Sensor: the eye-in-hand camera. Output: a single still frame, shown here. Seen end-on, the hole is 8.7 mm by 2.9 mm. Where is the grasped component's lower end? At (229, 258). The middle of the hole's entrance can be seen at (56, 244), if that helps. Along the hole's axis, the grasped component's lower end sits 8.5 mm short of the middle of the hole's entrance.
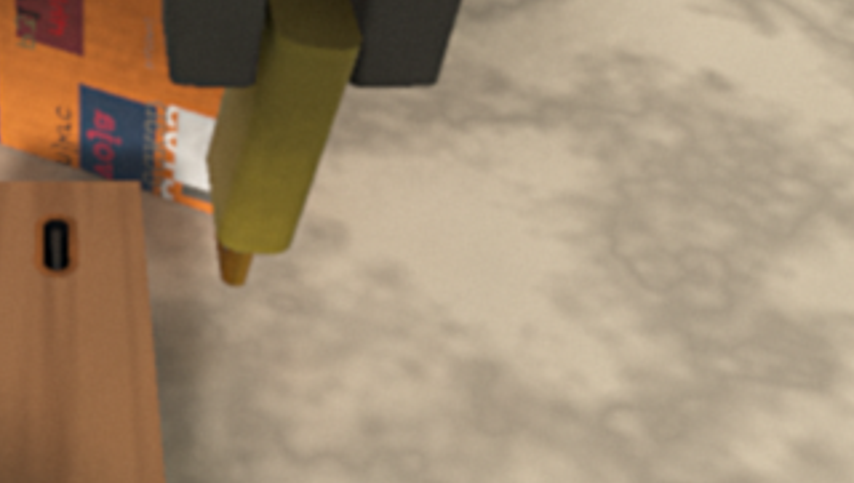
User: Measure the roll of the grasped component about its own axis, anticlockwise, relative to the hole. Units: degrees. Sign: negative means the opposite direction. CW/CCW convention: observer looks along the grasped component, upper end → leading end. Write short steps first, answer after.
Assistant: Across its leading end, its midline runs from (216, 257) to (242, 259)
Matched to the hole, that would run from (216, 257) to (242, 259)
So it's rolled about 0°
So: 0
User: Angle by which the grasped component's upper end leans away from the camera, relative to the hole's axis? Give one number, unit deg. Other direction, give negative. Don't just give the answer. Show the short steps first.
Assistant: Leading end at (229, 258)
20 mm back along its center line: (281, 89)
If it were straight, that would be at (249, 81)
The difference has a component of 4.2 px nearer to the camera
At about 6.57 px/mm, that's 4.2 / 6.57 = 0.6 mm
Its upper end leans asin(0.6 / 20) = 2° that way, so its leading end points further from the camera
So: -2
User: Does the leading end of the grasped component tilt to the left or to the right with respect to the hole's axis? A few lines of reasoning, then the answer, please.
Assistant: Leading end at (229, 258)
20 mm back along its center line: (281, 89)
If it were straight, that would be at (249, 81)
The difference has a component of 31.5 px to the right
At about 11.76 px/mm, that's 31.5 / 11.76 = 2.7 mm
Its upper end leans asin(2.7 / 20) = 8° that way, so its leading end points to the left
So: left
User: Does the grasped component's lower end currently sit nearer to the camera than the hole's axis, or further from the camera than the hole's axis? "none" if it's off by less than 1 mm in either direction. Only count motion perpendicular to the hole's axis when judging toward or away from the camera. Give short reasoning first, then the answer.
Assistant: Leading end at (229, 258), hole at (56, 244)
Gap along the axis ≈ 8.5 mm
Pushed straight in, it lands at (222, 322)
Its miss has a component of 69.1 px nearer to the camera
Scale that way ≈ 6.5 px/mm
Offset = 69.1 / 6.5 = 10.6 mm
So: nearer
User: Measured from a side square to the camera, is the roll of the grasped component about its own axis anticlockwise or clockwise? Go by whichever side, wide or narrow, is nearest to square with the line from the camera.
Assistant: anticlockwise
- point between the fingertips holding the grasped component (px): (294, 56)
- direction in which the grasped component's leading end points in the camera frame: [-0.17, 0.70, 0.69]
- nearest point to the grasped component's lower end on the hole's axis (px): (55, 181)
